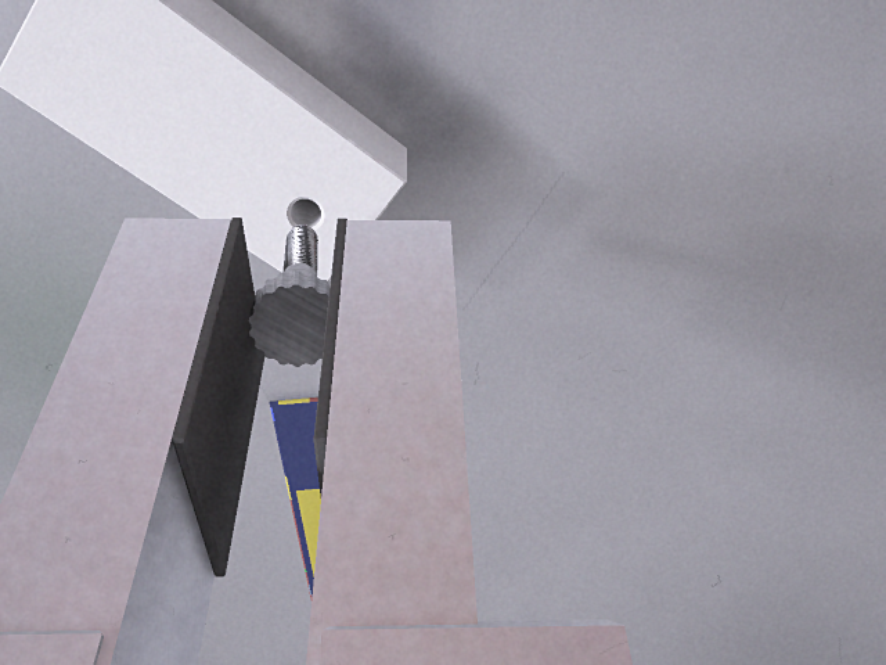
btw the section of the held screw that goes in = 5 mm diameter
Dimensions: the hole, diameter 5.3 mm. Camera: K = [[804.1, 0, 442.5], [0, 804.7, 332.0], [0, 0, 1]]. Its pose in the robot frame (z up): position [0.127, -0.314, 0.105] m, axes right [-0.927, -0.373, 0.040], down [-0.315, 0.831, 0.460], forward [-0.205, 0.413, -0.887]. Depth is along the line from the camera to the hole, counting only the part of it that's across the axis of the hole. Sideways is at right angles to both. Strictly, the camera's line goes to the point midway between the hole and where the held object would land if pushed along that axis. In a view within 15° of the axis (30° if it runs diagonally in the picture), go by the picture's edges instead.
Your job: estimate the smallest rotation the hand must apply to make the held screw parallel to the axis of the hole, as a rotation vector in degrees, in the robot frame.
[0, 5, 0]
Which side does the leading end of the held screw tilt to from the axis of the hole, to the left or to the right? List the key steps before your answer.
Leading end at [302, 238]
20 mm back along its center line: [298, 294]
If it were straight, that would be at [285, 290]
The difference has a component of 13.9 px to the right
At about 7.42 px/mm, that's 13.9 / 7.42 = 1.9 mm
Its back end leans asin(1.9 / 20) = 5° that way, so its leading end points to the left
=> Left
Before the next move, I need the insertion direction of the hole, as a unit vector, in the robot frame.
[0.00, 0.00, -1.00]
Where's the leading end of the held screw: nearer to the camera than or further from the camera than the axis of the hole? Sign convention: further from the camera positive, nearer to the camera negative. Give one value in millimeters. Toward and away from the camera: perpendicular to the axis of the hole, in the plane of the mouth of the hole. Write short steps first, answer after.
Leading end at [302, 238], hole at [305, 214]
Gap along the axis ≈ 10.7 mm
Pushed straight in, it lands at [309, 216]
Its miss has a component of 0.1 px further from the camera
Scale that way ≈ 5.52 px/mm
Offset = 0.1 / 5.52 = 0.0 mm
=> 0.0
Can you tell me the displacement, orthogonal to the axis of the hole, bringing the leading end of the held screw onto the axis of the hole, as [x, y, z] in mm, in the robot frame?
[0.7, 0.0, 0.0]
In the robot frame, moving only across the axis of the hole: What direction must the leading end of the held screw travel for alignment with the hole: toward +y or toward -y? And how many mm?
0.0 mm
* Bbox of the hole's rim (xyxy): [290, 199, 321, 229]
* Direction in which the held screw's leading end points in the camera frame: [-0.13, -0.49, 0.86]
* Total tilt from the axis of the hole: 5 degrees
